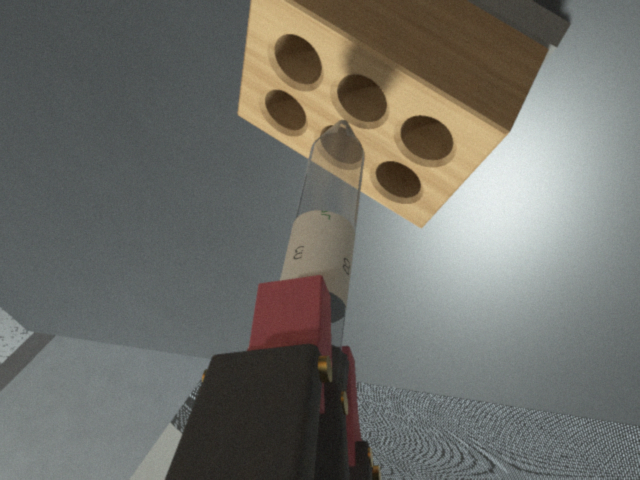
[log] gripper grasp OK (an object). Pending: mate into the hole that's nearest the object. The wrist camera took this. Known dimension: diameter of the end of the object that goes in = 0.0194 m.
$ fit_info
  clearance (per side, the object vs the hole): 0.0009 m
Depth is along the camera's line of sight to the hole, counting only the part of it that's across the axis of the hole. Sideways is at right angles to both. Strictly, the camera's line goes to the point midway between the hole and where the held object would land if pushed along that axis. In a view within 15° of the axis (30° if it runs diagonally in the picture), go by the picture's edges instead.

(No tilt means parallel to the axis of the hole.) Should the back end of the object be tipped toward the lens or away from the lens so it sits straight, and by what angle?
Away from the lens, 14°

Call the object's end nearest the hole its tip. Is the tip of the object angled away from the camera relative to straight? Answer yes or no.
yes

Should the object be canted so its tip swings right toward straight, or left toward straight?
Right

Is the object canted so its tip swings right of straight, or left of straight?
Left

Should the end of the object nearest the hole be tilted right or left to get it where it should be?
right

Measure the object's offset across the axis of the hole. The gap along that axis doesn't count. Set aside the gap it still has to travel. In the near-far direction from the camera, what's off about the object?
It's too far from the camera.

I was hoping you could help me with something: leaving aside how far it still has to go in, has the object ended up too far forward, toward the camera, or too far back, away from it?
back
